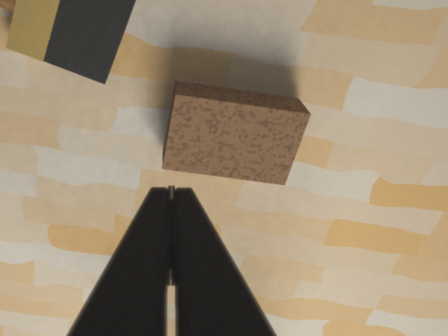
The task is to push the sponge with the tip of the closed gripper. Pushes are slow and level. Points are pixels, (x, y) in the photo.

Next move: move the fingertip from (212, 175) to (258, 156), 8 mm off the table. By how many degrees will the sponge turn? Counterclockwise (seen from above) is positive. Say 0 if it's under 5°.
20
